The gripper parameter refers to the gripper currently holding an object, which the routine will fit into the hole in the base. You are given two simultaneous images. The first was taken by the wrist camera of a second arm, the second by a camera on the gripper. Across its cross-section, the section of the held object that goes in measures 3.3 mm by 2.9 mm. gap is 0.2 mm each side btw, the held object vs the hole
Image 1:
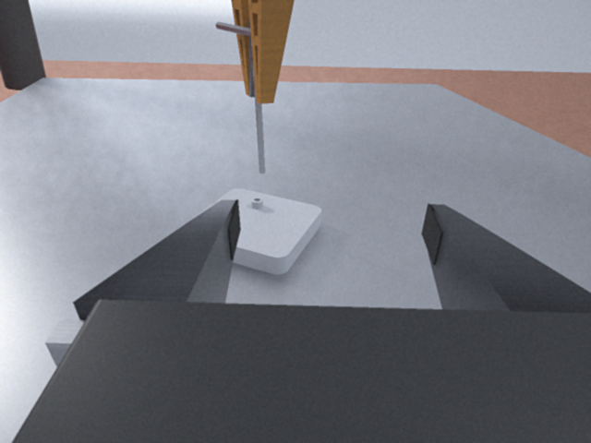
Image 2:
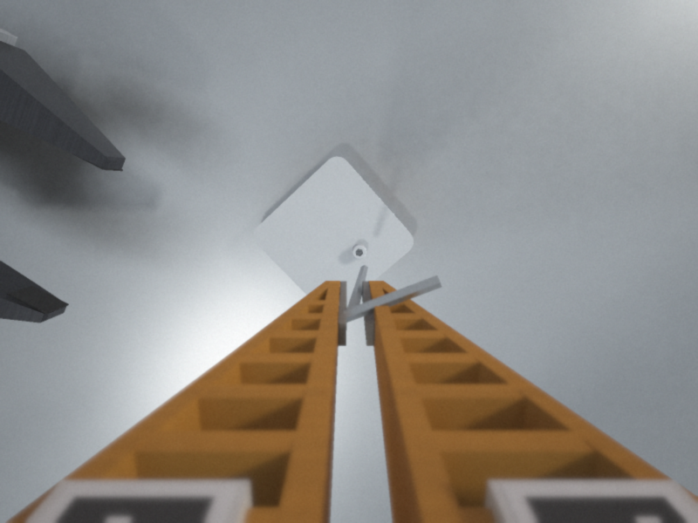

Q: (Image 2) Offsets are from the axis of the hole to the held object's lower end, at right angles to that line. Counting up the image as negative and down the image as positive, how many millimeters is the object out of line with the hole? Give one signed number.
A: +4 mm
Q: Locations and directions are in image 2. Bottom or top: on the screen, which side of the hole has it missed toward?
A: bottom
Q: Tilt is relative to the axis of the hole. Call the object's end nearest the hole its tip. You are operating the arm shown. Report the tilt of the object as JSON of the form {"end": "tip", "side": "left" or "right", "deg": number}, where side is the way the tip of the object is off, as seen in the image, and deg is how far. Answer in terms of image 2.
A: {"end": "tip", "side": "right", "deg": 4.9}
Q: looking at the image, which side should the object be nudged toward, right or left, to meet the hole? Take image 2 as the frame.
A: left
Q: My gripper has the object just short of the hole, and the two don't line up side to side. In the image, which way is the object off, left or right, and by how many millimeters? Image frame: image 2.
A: Right, 2 mm
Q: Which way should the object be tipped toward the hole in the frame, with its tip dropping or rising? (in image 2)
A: rising
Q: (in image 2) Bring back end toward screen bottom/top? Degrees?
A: Toward screen bottom, 5.6°
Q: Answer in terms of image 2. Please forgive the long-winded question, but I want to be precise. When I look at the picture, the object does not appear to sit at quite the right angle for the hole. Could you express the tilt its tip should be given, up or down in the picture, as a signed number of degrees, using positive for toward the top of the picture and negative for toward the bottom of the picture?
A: +5.6°
